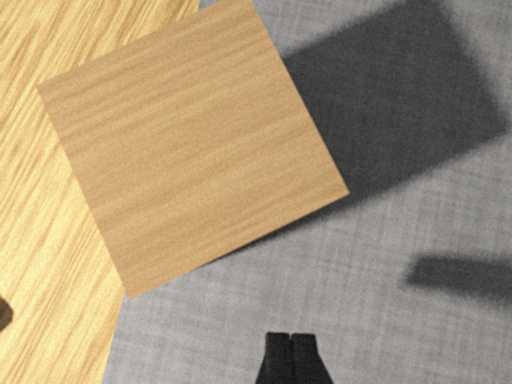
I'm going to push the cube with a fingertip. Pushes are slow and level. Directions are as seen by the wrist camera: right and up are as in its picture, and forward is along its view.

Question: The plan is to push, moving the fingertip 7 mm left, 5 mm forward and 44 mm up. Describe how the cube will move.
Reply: It slides, and turns counterclockwise by about 10° (seen from above).

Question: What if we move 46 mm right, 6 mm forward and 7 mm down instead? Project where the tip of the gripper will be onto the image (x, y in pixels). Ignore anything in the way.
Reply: [441, 361]

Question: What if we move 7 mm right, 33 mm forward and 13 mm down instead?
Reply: [300, 348]

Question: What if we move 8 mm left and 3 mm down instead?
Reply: [261, 360]
